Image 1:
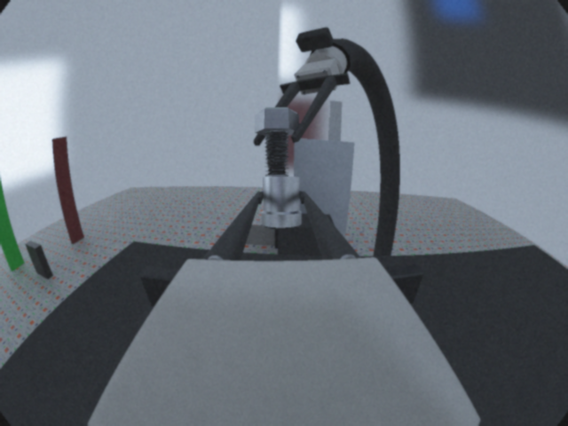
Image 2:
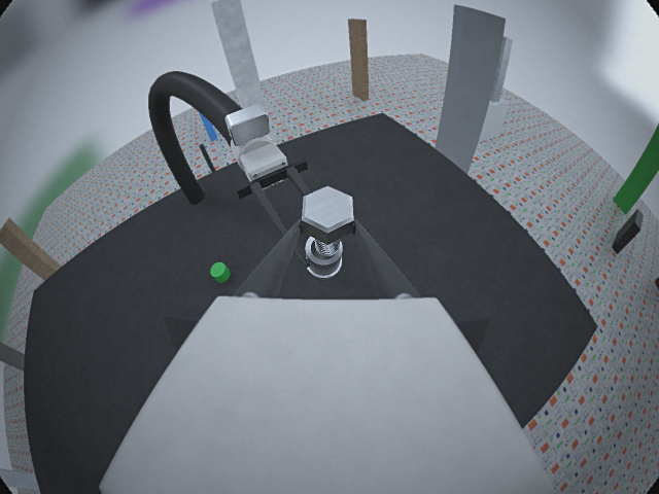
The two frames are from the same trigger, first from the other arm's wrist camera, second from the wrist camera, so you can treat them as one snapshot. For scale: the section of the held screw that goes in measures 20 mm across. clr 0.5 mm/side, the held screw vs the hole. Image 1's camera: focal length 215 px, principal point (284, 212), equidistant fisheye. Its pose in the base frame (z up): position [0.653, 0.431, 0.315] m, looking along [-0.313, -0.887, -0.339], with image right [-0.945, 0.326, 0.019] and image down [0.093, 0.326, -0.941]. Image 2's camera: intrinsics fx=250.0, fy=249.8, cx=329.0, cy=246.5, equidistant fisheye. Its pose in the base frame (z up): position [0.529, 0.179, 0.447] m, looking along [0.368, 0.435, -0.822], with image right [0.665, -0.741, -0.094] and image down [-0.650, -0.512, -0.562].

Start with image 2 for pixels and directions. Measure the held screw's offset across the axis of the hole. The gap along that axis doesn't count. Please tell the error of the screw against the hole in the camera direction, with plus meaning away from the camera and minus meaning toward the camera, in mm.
+1.8 mm

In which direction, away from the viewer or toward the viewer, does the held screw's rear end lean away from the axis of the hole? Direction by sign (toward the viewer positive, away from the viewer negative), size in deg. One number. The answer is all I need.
-2

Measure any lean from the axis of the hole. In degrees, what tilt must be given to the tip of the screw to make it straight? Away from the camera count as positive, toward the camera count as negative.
+2°
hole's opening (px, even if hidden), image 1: (281, 177)
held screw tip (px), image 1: (277, 176)
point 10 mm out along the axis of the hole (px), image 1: (281, 164)
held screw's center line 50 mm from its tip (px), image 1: (276, 116)
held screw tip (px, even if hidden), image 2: (327, 245)
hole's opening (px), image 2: (323, 247)
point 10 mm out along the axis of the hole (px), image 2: (324, 242)
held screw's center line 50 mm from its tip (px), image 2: (327, 209)
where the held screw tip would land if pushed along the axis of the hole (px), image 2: (327, 245)
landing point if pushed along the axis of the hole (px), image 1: (277, 177)
